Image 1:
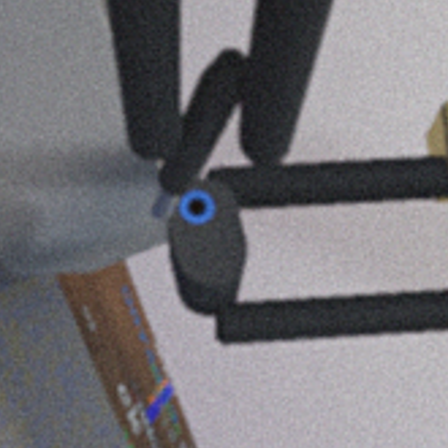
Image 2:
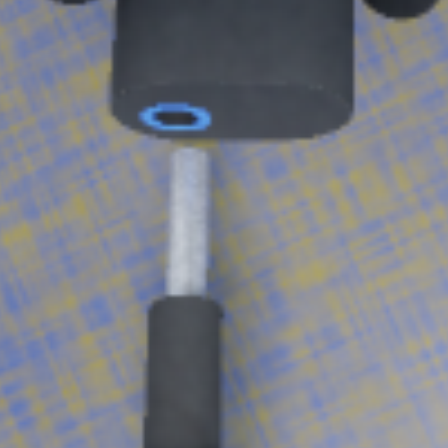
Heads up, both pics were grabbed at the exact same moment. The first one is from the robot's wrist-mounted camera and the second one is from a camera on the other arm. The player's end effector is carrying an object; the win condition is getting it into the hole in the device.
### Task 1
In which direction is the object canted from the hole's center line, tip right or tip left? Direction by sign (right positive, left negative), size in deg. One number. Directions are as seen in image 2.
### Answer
-1.1

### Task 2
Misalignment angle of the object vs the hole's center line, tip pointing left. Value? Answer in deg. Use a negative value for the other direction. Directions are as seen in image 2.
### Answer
1.1

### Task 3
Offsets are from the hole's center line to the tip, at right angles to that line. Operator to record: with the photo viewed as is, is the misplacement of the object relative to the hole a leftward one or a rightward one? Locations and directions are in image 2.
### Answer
Rightward

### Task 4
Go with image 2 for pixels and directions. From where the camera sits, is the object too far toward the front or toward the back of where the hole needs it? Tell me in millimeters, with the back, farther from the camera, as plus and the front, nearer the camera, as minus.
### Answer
+7.8 mm

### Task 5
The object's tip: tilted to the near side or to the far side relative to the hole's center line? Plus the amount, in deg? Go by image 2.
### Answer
11.3° to the far side

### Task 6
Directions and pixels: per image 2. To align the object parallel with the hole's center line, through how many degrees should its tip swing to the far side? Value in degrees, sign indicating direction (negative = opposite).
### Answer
-11.3

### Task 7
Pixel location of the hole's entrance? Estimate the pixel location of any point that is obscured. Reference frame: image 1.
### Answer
(197, 207)

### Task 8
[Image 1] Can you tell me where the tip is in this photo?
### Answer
(159, 213)

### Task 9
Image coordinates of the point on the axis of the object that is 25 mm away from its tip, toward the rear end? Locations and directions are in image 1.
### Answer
(183, 164)

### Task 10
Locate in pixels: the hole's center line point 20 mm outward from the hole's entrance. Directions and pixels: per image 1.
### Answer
(198, 166)

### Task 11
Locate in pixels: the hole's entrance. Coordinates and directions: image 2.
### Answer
(176, 117)

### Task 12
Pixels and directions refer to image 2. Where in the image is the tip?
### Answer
(190, 153)

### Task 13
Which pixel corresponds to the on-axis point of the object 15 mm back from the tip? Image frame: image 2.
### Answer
(186, 283)

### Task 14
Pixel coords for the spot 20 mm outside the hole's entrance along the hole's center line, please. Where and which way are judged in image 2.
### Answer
(165, 315)

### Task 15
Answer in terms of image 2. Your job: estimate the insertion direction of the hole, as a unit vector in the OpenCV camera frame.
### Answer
[0.03, -0.96, 0.29]

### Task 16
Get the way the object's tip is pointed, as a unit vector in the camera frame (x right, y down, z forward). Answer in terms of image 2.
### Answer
[-0.01, -0.88, 0.47]

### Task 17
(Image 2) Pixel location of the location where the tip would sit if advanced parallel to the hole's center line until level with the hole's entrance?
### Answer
(190, 146)

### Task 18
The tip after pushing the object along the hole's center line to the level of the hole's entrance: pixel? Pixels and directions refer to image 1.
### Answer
(159, 214)
